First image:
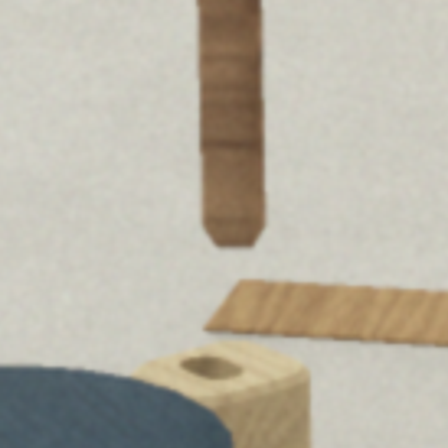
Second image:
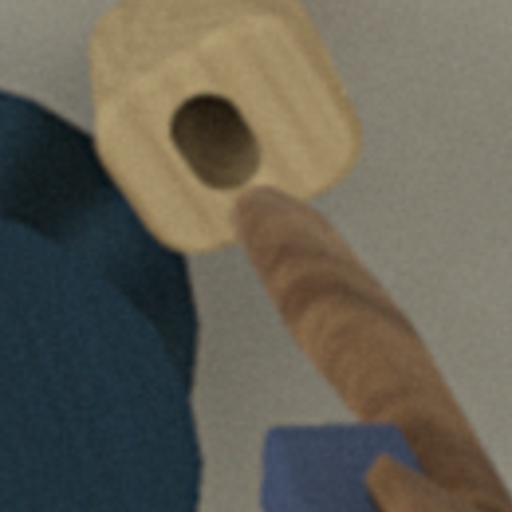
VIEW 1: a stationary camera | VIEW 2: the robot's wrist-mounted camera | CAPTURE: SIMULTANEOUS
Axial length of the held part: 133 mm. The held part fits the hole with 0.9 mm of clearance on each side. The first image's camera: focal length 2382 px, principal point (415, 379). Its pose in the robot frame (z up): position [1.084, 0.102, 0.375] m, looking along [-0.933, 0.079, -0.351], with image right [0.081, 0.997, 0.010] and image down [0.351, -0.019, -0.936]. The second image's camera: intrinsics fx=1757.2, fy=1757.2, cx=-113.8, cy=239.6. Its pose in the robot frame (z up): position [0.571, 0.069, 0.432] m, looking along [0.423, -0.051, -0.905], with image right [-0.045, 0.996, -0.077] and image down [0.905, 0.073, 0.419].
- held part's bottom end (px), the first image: (234, 247)
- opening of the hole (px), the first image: (211, 367)
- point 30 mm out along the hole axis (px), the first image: (208, 218)
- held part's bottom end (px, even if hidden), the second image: (276, 220)
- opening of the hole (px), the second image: (215, 142)
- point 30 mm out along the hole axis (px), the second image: (240, 238)
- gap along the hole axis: 24.3 mm
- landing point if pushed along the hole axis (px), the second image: (253, 144)
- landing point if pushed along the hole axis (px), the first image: (236, 367)
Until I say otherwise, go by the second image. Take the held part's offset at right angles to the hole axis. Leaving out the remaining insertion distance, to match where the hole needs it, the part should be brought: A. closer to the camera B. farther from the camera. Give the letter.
A
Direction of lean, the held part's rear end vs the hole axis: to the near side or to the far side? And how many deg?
near side, 11 degrees
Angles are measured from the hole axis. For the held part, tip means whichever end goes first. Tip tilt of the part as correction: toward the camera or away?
As correction, the tip should be tilted 11° toward the camera.
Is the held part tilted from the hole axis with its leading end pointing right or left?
left
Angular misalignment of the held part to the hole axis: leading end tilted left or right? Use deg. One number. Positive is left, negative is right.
4
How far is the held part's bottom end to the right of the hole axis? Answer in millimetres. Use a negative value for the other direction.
4.5
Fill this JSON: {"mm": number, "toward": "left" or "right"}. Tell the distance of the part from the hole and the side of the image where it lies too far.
{"mm": 4.5, "toward": "right"}
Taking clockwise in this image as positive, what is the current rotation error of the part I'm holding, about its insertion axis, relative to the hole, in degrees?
-26°
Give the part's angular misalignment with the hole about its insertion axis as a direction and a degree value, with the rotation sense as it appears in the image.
anticlockwise 26 deg
